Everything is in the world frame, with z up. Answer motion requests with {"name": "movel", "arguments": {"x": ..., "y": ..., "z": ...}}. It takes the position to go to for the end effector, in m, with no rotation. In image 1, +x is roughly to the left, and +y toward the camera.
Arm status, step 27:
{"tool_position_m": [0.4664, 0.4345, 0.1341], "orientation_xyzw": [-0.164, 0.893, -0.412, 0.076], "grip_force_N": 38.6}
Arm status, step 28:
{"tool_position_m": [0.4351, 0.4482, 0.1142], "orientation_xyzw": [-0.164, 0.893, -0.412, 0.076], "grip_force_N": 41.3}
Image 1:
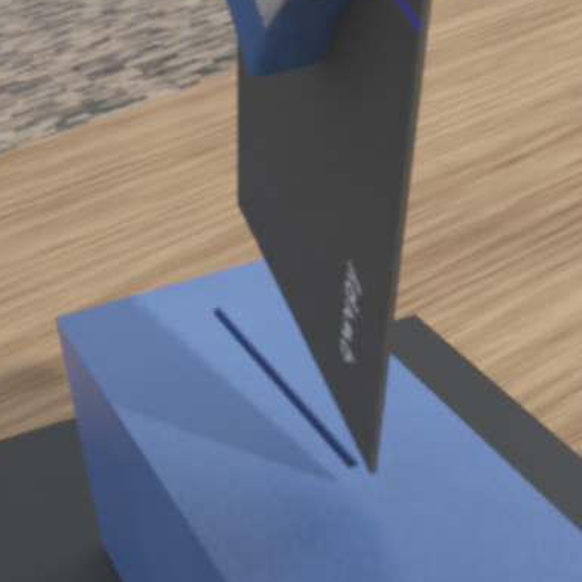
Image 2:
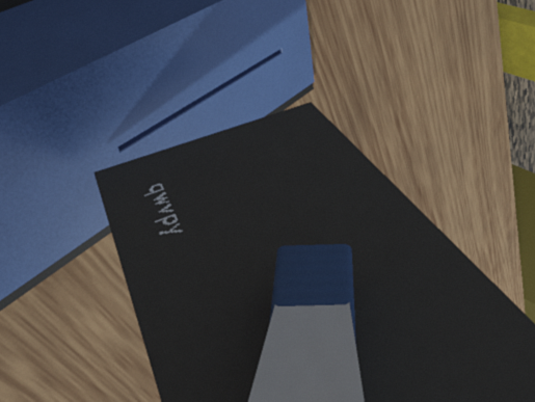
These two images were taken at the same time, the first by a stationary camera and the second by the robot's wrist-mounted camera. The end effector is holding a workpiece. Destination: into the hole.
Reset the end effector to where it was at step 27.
{"name": "movel", "arguments": {"x": 0.4664, "y": 0.4345, "z": 0.1341}}
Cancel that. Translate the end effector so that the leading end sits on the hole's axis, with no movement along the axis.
{"name": "movel", "arguments": {"x": 0.4403, "y": 0.4392, "z": 0.1142}}
